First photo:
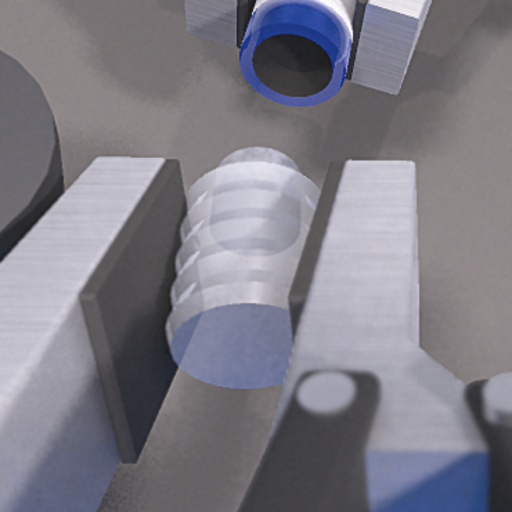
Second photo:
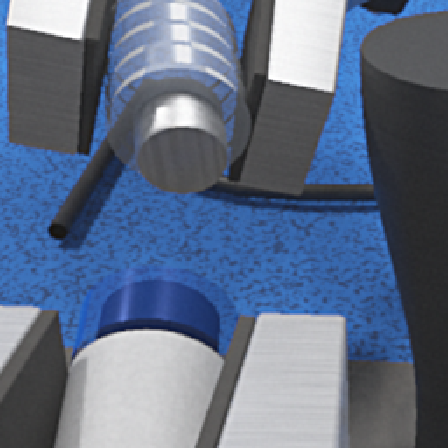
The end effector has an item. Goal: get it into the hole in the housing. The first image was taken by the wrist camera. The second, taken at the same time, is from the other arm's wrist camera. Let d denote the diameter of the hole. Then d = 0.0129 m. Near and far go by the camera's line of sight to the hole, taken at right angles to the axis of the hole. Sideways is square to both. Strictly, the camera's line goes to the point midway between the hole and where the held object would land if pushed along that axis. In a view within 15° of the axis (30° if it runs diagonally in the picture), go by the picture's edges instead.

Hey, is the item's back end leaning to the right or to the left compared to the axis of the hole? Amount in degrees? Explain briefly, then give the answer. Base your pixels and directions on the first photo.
Tip at [259, 175]
20 mm back along its center line: [251, 289]
If it were straight, that would be at [228, 290]
The difference has a component of 21.9 px to the right
At about 8.41 px/mm, that's 21.9 / 8.41 = 2.6 mm
Its back end leans asin(2.6 / 20) = 7° that way, so its tip points to the left
Final answer: right, 7°

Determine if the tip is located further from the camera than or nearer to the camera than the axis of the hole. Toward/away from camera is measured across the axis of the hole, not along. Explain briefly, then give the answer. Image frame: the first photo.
The first photo: tip at [259, 175], hole at [292, 66]
The second photo: tip at [183, 160], hole at [161, 321]
Let g be the gap along the axis, d the offset away from the first photo's camera, and s the offset to the right in the first photo
s ≈ -0.7 mm
In the first photo it looks 15.9 mm out along the axis: 0.63 g + 0.77 d = 15.9
In the second photo it looks 20.4 mm out along the axis: 0.72 g - 0.66 d - 0.2 s = 20.4
Solving: g = 26.9 mm, d = -1.4 mm
Final answer: nearer

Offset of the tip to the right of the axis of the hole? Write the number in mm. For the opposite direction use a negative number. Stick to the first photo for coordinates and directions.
-0.7
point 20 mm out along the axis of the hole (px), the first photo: [270, 151]
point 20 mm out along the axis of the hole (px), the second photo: [175, 205]
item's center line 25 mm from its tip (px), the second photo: [171, 47]
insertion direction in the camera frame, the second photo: [0.10, 0.72, -0.69]
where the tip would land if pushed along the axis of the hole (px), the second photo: [164, 311]
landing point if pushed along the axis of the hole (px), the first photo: [290, 58]
